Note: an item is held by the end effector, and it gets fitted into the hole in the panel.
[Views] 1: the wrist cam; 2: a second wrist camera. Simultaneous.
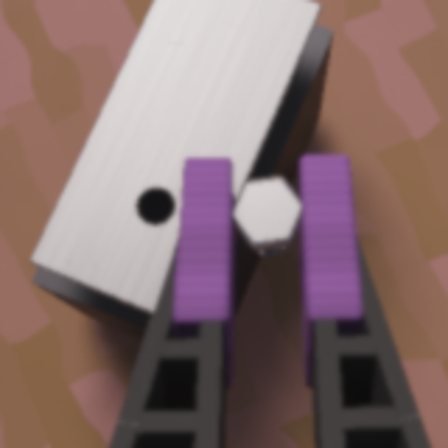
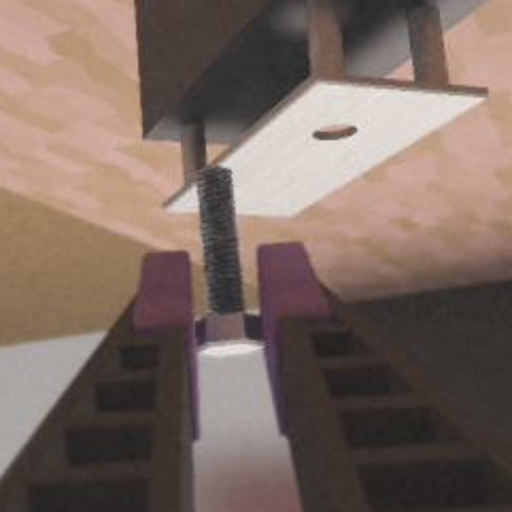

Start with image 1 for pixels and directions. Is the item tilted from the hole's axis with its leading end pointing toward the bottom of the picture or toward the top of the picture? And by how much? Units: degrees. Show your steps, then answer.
Leading end at (269, 239)
20 mm back along its center line: (268, 219)
If it were straight, that would be at (269, 215)
The difference has a component of 4.0 px toward the bottom of the picture
At about 6.62 px/mm, that's 4.0 / 6.62 = 0.6 mm
Its rear end leans asin(0.6 / 20) = 2° that way, so its leading end points toward the top of the picture
=> Up, 2 deg

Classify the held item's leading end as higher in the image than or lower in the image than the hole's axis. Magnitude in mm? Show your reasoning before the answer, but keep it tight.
Leading end at (269, 239), hole at (155, 206)
Gap along the axis ≈ 7.5 mm
Pushed straight in, it lands at (269, 247)
Its miss has a component of 40.8 px toward the bottom of the picture
Scale that way ≈ 5.63 px/mm
Offset = 40.8 / 5.63 = 7.2 mm
=> Lower, 7.2 mm

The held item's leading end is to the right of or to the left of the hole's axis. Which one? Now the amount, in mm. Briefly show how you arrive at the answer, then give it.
Leading end at (269, 239), hole at (155, 206)
Gap along the axis ≈ 7.5 mm
Pushed straight in, it lands at (269, 247)
Its miss has a component of 114.8 px to the right
Scale that way ≈ 5.74 px/mm
Offset = 114.8 / 5.74 = 20.0 mm
=> Right, 20.0 mm

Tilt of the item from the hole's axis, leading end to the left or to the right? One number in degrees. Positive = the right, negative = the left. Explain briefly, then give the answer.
Leading end at (269, 239)
20 mm back along its center line: (268, 219)
If it were straight, that would be at (269, 215)
The difference has a component of 1.7 px to the left
At about 6.76 px/mm, that's 1.7 / 6.76 = 0.3 mm
Its rear end leans asin(0.3 / 20) = 1° that way, so its leading end points to the right
=> 1
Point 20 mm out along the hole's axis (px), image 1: (142, 178)
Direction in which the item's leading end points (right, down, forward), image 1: [-0.02, 0.19, 0.98]
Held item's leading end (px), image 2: (213, 172)
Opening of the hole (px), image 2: (334, 132)
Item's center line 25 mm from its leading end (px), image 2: (228, 334)
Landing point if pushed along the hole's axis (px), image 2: (210, 126)
